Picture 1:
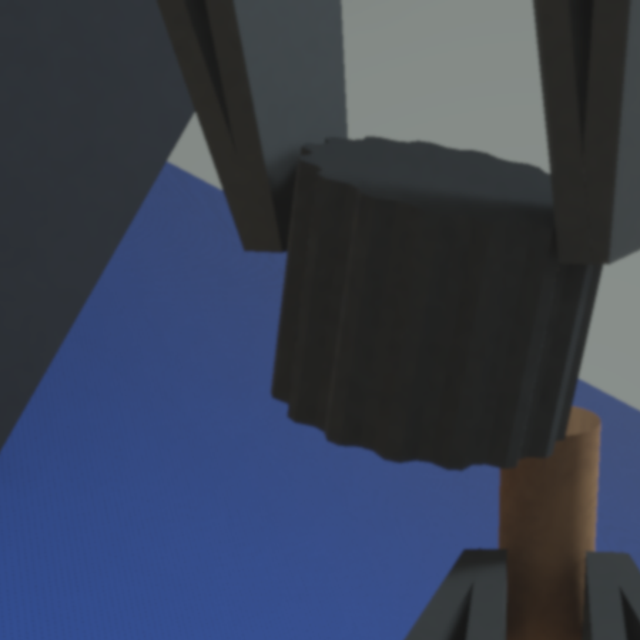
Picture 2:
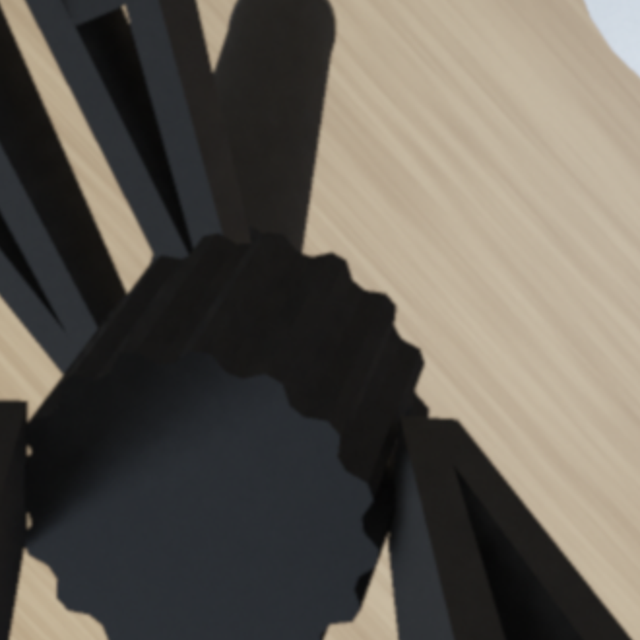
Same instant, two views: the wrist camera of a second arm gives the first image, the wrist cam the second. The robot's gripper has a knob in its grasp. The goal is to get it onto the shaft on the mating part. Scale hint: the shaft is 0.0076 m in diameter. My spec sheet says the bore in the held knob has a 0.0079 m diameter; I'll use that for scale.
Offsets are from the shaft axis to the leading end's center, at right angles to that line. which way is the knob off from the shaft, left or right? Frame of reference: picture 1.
left
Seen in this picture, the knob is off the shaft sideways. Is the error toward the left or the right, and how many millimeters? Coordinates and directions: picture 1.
Toward the left, 9.5 mm
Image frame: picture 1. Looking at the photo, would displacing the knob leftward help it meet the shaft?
No
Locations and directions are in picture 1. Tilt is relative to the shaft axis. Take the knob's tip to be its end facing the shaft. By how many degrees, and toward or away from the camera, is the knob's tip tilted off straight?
3.3 degrees, away from the camera.
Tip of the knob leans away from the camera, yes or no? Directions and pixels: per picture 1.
Yes
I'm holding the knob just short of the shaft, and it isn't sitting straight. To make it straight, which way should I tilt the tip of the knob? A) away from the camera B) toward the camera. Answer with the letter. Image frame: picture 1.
B
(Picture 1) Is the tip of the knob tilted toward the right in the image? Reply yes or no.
no
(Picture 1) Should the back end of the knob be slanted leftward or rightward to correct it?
It should be slanted leftward.
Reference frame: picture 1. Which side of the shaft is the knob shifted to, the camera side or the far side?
The camera side, 5.5 mm.
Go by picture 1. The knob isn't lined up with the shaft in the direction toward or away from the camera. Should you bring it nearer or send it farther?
Farther
